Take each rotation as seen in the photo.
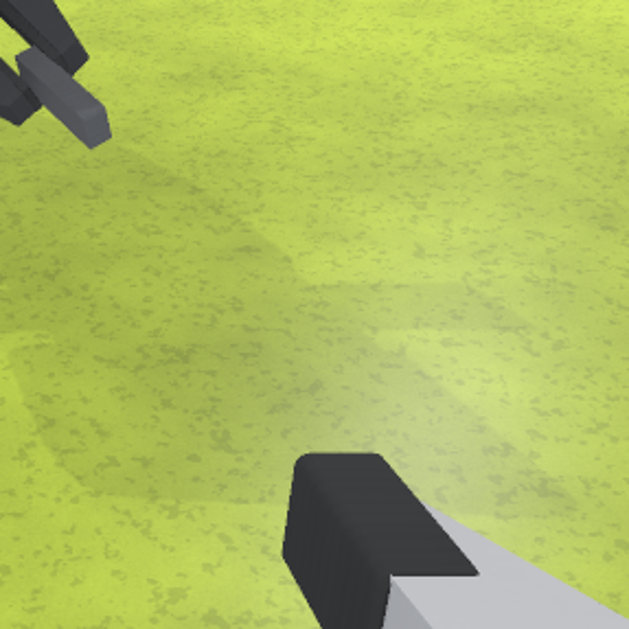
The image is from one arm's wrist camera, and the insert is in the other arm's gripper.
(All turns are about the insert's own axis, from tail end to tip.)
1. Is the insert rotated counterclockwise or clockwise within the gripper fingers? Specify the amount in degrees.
clockwise, 19 degrees

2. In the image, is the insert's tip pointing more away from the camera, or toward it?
toward
